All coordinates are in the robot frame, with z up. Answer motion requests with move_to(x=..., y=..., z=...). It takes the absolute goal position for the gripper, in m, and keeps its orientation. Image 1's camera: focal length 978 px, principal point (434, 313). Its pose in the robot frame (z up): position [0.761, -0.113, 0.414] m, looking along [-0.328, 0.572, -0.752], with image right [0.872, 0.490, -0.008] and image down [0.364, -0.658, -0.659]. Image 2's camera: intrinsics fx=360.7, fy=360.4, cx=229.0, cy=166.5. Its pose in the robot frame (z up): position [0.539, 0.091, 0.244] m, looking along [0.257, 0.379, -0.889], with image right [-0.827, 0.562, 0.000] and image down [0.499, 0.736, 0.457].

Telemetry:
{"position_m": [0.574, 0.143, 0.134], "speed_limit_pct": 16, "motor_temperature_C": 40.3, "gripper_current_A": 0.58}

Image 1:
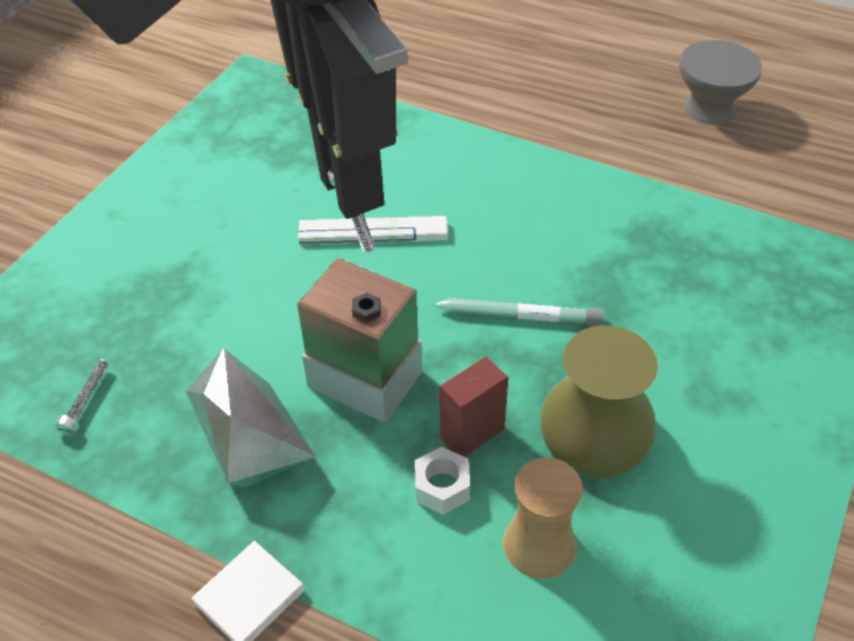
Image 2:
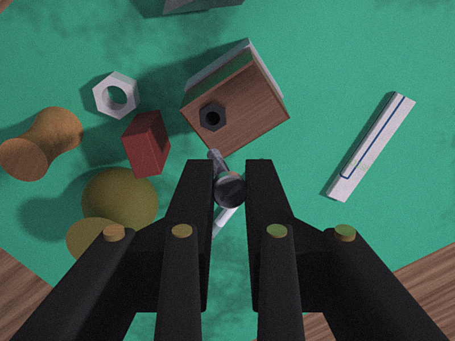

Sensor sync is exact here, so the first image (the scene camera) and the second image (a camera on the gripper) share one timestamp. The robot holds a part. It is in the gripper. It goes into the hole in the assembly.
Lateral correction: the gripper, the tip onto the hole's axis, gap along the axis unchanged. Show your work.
Now at [0.574, 0.143, 0.134]
Move by [-0.001, -0.005, 0.000]
x: 0.574 - 0.001 = 0.573
y: 0.143 - 0.005 = 0.138
z: 0.134 + 0.000 = 0.134
Answer: move_to(x=0.573, y=0.138, z=0.134)
